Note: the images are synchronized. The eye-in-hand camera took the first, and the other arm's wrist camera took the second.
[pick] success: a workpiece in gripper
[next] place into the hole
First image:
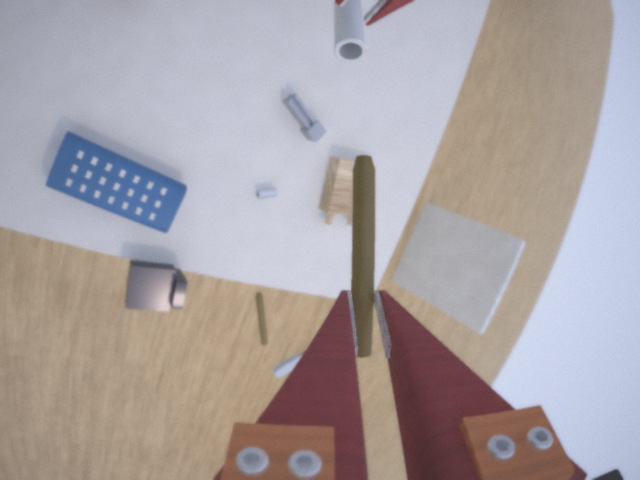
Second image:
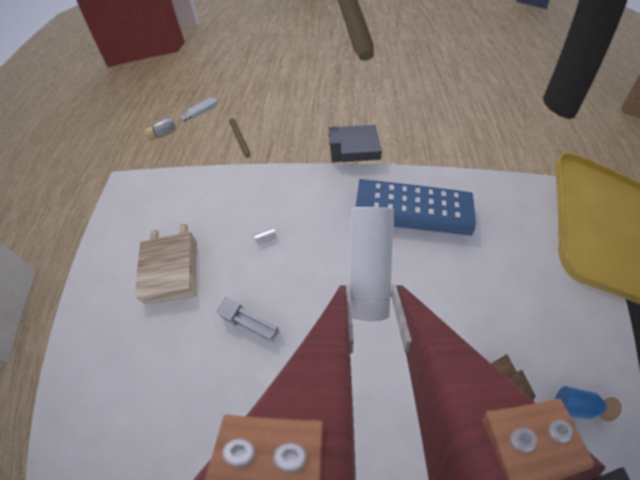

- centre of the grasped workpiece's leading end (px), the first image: (363, 157)
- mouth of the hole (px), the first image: (350, 51)
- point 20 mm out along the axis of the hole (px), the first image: (352, 82)
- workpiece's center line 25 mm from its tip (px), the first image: (363, 227)
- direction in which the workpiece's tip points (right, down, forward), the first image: [0.02, -1.00, 0.01]
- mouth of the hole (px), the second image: (372, 208)
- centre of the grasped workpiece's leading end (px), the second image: (366, 56)
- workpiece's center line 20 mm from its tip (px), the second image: (354, 20)
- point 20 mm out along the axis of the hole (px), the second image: (372, 151)
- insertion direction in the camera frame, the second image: [-0.02, 1.00, 0.05]
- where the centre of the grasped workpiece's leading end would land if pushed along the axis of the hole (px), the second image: (367, 207)
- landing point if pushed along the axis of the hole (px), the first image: (357, 51)

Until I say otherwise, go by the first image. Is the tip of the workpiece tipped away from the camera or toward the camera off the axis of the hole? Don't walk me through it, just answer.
toward

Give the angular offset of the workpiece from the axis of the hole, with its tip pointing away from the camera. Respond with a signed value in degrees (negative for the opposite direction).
-17

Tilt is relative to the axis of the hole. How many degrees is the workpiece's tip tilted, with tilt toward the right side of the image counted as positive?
2°

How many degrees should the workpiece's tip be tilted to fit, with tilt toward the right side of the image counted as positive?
-2°

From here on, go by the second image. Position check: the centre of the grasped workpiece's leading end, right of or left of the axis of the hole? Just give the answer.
left

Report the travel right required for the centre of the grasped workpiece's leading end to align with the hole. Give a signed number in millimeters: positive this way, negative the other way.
+2
